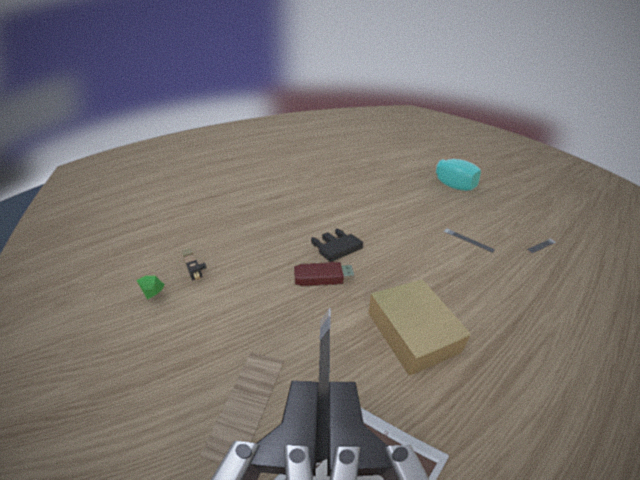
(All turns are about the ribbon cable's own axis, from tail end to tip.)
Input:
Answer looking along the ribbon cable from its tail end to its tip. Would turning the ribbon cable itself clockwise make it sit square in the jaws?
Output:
No
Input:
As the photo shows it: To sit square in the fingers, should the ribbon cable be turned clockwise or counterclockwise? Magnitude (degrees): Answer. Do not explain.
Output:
Counterclockwise, 23°
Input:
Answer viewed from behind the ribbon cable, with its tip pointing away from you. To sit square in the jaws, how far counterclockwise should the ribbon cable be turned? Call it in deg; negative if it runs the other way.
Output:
23
